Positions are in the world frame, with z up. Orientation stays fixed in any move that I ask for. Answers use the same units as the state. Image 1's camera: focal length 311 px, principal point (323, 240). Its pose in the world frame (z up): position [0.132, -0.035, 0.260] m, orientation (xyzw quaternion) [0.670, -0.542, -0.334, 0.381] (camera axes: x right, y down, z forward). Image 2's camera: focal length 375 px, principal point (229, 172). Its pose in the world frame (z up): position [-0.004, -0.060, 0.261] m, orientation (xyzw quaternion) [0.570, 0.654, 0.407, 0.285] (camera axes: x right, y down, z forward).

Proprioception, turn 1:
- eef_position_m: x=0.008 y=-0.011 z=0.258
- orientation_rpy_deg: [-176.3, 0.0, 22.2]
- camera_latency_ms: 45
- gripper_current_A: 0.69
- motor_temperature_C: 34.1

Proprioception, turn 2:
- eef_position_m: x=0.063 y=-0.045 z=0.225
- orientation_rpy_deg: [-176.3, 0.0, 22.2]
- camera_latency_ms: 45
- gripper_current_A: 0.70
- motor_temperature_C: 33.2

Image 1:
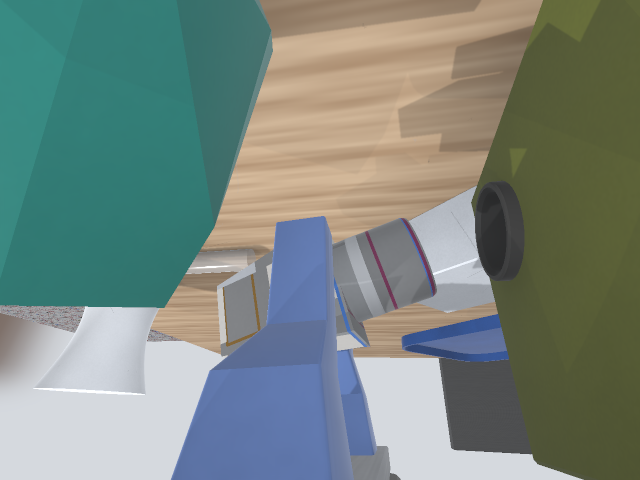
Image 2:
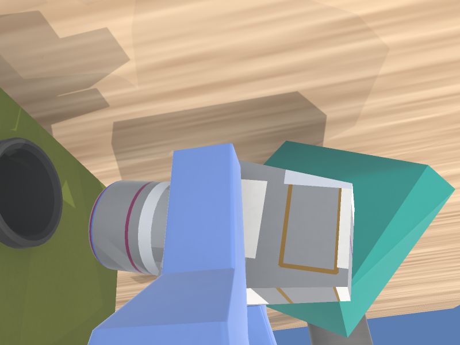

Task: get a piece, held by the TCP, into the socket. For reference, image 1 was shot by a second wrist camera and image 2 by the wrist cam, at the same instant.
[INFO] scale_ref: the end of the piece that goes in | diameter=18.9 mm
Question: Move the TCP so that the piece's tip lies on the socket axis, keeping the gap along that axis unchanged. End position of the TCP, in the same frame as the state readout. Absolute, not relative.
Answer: x=0.057 y=-0.047 z=0.217
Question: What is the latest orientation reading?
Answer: [-176.3, 0.0, 22.2]
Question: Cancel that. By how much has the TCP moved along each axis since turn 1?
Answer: x=0.055 y=-0.034 z=-0.033
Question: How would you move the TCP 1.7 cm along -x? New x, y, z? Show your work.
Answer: Now at x=0.063 y=-0.045 z=0.225
Move by x=-0.017 y=0.000 z=0.000
x: 0.063 - 0.017 = 0.046
y: -0.045 + 0.000 = -0.045
z: 0.225 + 0.000 = 0.225
So: x=0.046 y=-0.045 z=0.225
